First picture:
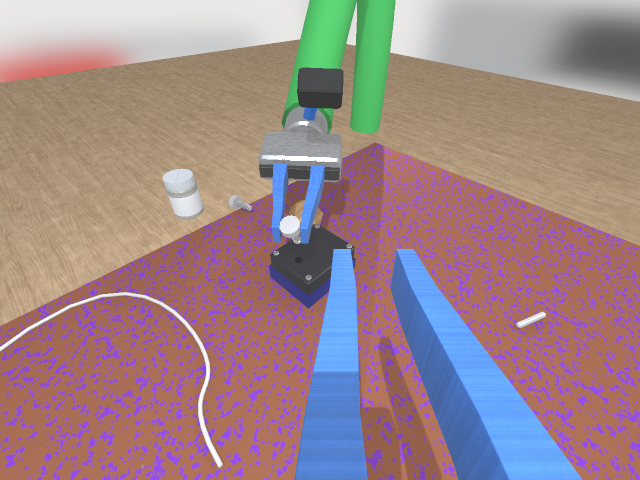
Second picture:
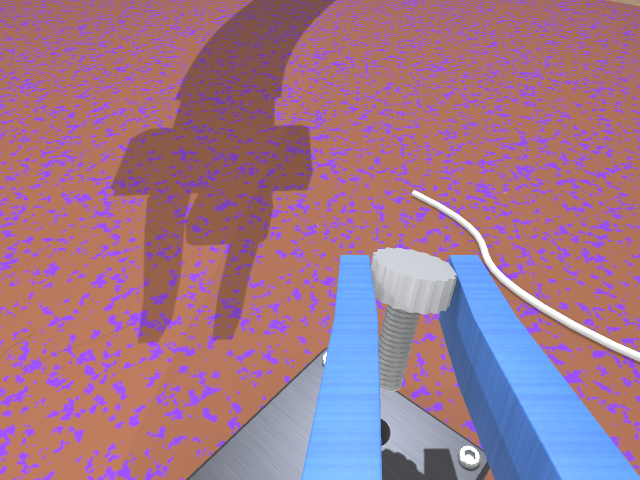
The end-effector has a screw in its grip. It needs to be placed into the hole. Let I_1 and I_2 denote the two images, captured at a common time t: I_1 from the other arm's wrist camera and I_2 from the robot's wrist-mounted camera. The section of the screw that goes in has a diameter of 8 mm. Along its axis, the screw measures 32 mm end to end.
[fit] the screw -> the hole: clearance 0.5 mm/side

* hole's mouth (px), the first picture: (298, 259)
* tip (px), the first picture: (297, 240)
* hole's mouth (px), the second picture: (374, 431)
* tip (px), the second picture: (385, 382)
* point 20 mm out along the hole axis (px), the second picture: (379, 390)
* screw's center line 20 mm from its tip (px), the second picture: (403, 309)
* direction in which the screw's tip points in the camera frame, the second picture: [-0.17, 0.93, 0.31]
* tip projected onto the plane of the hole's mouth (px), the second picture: (377, 436)
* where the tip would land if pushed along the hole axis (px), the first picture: (298, 258)
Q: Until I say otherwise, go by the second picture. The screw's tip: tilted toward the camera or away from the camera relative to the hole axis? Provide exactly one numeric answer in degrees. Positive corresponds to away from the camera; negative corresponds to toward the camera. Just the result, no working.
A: -23
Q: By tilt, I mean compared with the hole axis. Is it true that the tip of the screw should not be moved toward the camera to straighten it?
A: Yes
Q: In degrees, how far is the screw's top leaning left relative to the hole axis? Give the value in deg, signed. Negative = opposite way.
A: -5
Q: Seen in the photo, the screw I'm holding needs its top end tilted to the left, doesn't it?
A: Yes
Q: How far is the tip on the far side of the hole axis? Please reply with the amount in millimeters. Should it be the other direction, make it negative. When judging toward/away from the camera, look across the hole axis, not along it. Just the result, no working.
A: -1.2
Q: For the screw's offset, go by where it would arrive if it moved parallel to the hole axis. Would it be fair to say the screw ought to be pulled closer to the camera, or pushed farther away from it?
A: pushed
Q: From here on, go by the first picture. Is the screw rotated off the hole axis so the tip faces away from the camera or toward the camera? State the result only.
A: away
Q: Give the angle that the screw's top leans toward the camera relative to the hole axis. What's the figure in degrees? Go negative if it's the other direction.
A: 20
